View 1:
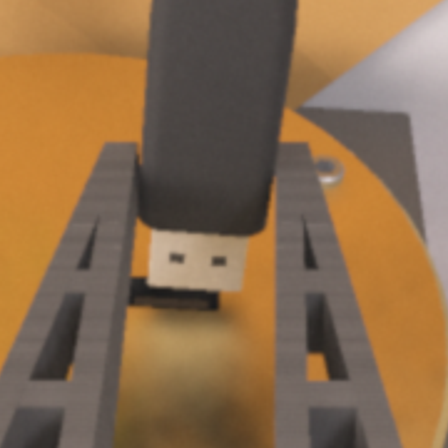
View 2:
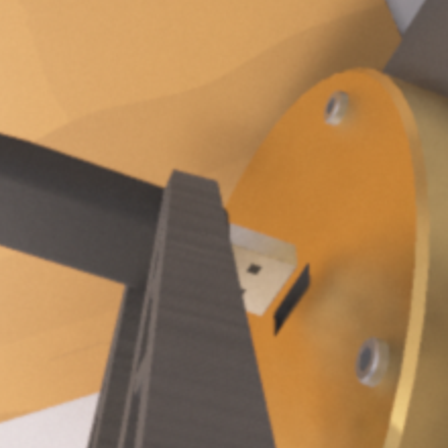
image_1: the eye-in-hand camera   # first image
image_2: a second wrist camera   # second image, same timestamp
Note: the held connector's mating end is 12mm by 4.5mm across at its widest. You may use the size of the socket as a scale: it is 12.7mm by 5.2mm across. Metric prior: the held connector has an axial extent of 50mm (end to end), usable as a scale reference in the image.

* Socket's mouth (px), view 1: [172, 293]
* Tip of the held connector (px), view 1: [195, 276]
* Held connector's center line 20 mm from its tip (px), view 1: [207, 165]
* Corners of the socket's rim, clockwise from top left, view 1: [125, 275], [221, 280], [219, 311], [121, 306]
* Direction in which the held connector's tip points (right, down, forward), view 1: [-0.11, 0.81, 0.58]
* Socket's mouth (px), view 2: [291, 299]
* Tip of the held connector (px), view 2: [279, 281]
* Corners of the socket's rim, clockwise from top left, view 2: [308, 260], [310, 285], [274, 338], [273, 313]
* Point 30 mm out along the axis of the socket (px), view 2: [109, 241]
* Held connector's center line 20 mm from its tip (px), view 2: [158, 241]
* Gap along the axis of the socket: 3.5 mm
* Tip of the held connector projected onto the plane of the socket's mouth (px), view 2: [299, 287]
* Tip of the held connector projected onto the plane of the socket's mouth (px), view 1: [194, 294]
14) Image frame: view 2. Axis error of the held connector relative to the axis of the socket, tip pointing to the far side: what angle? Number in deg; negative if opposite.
2
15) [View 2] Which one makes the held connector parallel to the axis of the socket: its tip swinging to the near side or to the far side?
Near side
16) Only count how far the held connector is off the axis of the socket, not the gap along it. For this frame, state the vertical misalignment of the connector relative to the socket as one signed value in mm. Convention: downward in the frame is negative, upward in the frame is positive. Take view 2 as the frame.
+2.2 mm
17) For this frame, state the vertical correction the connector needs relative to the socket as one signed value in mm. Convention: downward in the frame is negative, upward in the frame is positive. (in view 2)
-2.2 mm
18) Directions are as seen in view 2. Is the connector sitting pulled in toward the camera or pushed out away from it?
Pulled in toward the camera, 2.0 mm.
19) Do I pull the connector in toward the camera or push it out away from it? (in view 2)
Push it out away from the camera, 2.0 mm.
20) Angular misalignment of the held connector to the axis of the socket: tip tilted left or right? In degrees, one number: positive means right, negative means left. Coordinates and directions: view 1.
-2
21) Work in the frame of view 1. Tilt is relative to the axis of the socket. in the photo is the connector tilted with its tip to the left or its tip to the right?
left
